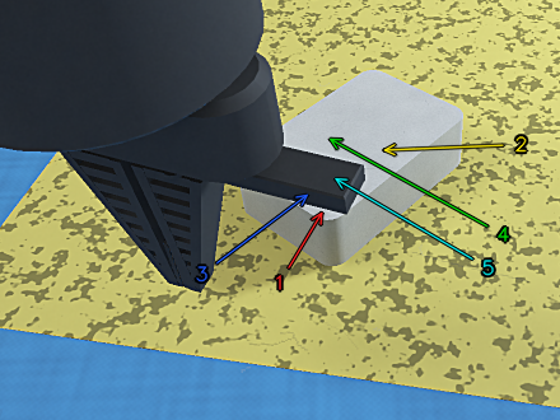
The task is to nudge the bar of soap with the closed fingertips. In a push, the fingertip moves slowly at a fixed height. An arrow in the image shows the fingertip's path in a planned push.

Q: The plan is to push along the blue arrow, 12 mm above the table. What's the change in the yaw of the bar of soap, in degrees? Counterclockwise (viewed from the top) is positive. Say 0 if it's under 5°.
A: 0
